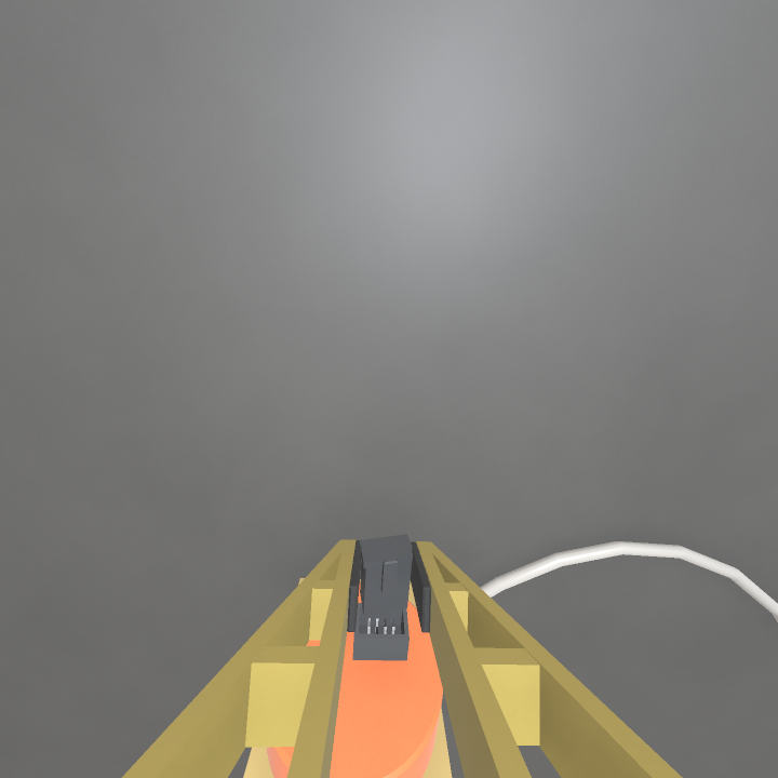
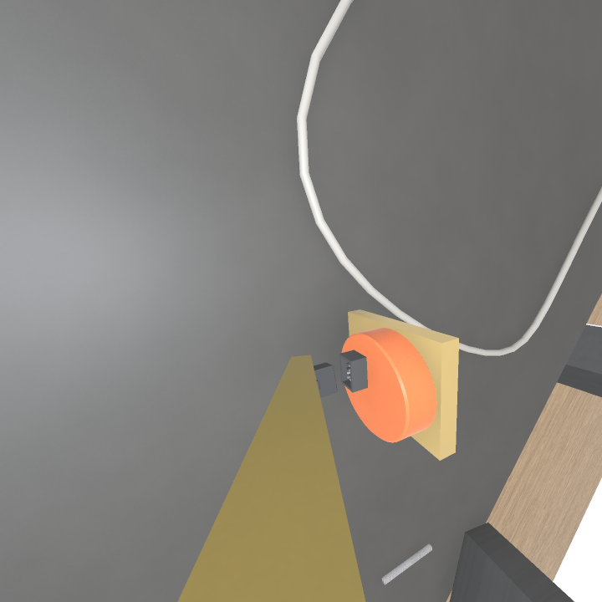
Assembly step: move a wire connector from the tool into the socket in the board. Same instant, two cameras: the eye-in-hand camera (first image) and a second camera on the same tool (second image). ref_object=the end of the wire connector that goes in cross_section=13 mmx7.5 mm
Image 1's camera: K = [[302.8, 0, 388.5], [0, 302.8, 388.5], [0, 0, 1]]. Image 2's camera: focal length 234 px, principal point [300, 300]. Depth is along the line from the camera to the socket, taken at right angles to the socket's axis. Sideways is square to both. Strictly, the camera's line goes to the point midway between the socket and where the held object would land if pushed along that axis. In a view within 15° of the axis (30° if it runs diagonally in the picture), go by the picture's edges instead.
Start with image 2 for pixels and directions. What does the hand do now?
Turn the wire connector 11.6° clockwise, as seen from its back end. Then slide it straight in.

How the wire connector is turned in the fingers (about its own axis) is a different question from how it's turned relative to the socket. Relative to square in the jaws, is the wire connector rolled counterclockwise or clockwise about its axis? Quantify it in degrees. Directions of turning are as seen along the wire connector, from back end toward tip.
11.6° counterclockwise

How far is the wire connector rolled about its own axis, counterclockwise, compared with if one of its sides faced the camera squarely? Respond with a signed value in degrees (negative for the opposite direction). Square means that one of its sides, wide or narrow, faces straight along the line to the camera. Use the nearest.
-20.1

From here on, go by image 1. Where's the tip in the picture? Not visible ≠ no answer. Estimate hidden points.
[383, 600]

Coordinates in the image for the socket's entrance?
[381, 620]

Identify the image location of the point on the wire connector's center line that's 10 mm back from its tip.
[384, 574]

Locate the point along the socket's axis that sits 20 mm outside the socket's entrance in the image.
[385, 568]

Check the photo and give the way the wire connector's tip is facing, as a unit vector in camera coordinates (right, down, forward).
[-0.06, 0.96, 0.28]

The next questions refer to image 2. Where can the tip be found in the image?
[332, 376]

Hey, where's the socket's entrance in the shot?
[345, 372]

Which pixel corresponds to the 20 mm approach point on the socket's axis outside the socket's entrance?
[309, 383]

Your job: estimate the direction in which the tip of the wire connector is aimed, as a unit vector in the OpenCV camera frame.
[0.93, -0.16, 0.33]

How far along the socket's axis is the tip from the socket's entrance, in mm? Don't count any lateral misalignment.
7.8 mm

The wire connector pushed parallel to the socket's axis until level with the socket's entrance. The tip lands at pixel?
[345, 372]

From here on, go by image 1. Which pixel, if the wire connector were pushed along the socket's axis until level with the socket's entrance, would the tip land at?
[381, 620]
